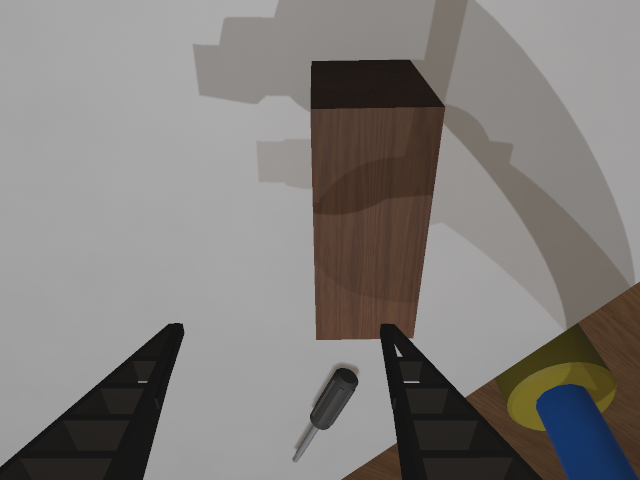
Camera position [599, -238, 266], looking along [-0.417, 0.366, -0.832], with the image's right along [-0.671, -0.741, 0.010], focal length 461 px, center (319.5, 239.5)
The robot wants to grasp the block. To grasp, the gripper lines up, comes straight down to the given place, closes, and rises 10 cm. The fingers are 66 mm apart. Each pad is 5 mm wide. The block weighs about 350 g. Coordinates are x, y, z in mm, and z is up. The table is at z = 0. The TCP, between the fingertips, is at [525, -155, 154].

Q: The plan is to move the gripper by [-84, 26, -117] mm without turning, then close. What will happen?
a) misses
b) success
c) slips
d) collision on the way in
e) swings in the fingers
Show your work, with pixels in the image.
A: Open fingertips: [304, 288] and [407, 288]
Their height above the table: 37 mm
Way in: clear.
The fingers overlap it by 46 mm from their tips.
Width at the pads: 53 mm
Once gripped, the pads press on it about 5° from head-on.
Weight: about 350 g
Center of mass: [362, 200], 65 mm horizontally from the middle of where it's gripped
The pads can hold that.
Answer: b
